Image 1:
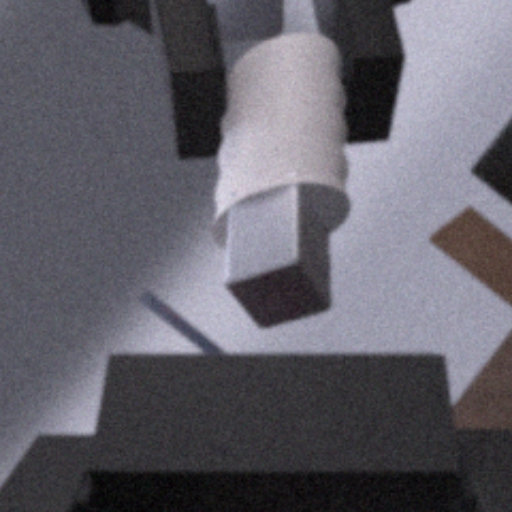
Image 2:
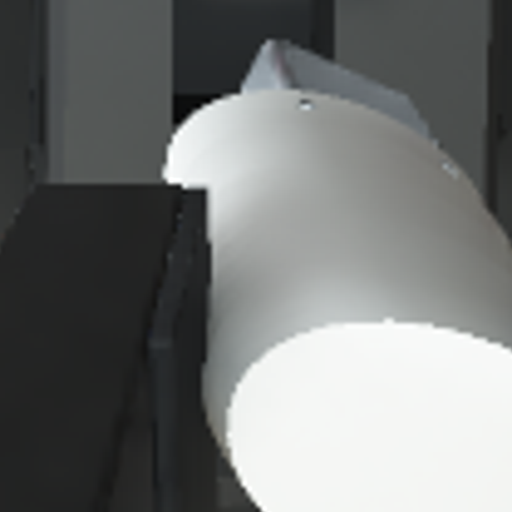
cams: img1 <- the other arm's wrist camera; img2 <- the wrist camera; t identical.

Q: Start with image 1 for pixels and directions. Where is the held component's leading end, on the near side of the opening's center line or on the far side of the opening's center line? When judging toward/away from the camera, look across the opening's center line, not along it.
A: near side
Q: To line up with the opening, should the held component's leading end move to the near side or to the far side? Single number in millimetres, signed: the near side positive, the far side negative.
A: -2.0
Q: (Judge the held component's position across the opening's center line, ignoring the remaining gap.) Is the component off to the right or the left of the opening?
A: It's off to the right.
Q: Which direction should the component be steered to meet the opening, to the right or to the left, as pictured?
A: It should be steered to the left.
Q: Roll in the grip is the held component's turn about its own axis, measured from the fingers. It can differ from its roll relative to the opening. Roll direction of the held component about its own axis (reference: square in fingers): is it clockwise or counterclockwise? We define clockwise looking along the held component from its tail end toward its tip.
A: clockwise
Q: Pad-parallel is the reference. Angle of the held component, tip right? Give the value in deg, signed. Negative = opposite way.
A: -10
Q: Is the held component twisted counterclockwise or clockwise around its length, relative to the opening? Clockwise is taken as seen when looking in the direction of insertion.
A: clockwise
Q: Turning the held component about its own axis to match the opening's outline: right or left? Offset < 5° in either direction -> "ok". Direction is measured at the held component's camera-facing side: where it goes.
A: right
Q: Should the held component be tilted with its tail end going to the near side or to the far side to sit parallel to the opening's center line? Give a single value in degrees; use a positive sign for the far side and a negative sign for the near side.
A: +2
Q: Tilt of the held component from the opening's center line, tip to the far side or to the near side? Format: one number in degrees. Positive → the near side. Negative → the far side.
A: -2
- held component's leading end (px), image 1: [278, 298]
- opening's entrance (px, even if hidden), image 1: [262, 433]
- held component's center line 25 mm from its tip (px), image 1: [281, 187]
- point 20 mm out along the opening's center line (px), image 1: [266, 324]
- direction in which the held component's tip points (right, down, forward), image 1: [0.00, 0.79, -0.62]
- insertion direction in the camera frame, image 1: [0.00, 0.76, -0.65]
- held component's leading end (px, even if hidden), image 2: [305, 140]
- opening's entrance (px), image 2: [254, 55]
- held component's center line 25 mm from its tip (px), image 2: [349, 246]
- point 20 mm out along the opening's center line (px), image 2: [277, 106]
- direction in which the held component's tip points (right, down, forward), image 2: [-0.22, -0.15, 0.96]
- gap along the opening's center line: 23.8 mm
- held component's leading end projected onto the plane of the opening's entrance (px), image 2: [274, 76]
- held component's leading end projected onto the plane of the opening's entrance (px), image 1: [275, 425]
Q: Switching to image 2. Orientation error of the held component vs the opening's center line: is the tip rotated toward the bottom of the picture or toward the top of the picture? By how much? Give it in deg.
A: 2° up
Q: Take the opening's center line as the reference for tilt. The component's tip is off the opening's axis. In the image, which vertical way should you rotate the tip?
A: Down
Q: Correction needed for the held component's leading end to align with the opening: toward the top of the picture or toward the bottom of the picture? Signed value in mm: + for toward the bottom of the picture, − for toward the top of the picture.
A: -1.9
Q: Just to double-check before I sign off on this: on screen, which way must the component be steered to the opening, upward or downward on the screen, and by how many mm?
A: Upward, 1.9 mm
